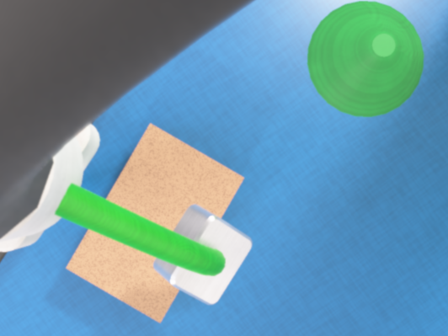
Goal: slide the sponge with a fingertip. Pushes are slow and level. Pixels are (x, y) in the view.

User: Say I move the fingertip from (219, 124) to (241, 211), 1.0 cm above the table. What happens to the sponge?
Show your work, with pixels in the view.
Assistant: In the view, it goes mostly down.
The center of mass is at (155, 222).
The push's line passes right of the center of mass.
Pushing down, right of the center of mass, turns it clockwise.
Answer: It slides, and turns clockwise by about 25° (seen from above).
